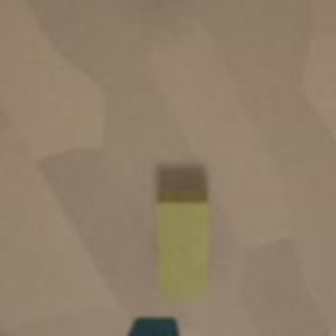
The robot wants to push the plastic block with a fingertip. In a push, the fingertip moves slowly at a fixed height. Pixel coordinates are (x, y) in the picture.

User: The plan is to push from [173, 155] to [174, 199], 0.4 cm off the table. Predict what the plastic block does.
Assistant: It slides along with almost no turn.
